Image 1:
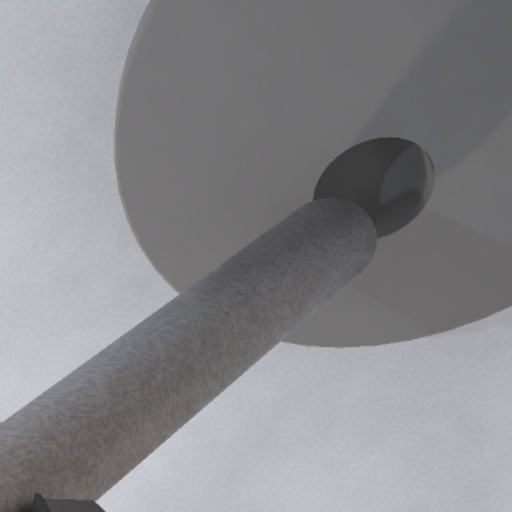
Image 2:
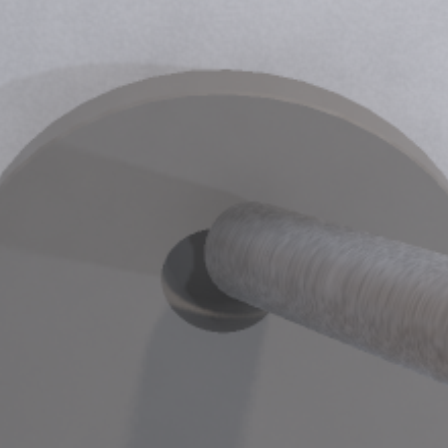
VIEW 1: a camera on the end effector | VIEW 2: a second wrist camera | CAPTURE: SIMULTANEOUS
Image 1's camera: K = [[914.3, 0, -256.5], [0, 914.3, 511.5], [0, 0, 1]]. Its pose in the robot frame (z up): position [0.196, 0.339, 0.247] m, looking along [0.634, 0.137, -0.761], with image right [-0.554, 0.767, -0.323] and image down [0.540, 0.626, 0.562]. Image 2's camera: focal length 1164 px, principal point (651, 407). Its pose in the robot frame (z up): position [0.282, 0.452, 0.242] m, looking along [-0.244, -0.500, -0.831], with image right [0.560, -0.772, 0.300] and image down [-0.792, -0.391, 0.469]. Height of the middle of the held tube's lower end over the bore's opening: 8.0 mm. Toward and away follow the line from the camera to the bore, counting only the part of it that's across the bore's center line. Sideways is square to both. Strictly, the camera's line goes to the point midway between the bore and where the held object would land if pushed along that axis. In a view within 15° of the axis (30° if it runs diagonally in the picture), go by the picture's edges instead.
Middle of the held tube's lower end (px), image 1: (326, 241)
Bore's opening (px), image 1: (372, 190)
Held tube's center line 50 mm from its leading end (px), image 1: (199, 342)
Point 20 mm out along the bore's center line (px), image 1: (395, 224)
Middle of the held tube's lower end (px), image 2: (252, 251)
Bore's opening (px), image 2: (221, 281)
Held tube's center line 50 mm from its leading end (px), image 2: (428, 312)
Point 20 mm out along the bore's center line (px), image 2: (221, 328)
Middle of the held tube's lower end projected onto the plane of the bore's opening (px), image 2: (251, 234)
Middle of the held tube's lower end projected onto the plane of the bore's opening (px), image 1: (320, 228)
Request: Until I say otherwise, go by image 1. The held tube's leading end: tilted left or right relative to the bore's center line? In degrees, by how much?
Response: Right, 24°
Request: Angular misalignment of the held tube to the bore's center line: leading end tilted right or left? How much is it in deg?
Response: Right, 24°
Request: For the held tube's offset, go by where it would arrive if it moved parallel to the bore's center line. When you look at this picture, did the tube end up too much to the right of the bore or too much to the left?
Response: left
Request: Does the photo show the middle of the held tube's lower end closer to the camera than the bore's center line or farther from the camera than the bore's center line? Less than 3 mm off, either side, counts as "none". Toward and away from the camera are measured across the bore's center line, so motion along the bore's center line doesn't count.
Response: none
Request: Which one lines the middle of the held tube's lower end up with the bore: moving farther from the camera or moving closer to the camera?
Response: Closer
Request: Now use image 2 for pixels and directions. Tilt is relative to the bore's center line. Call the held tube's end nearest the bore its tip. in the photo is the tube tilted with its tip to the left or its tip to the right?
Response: left
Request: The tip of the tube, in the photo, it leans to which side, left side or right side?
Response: left
